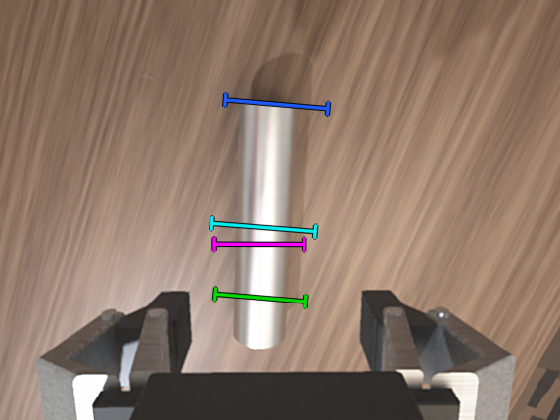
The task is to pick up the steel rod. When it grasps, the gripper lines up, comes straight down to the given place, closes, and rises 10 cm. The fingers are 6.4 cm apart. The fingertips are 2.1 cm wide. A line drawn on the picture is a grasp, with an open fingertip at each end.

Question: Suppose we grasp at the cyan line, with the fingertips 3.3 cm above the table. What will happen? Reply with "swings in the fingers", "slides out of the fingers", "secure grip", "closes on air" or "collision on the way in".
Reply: slides out of the fingers
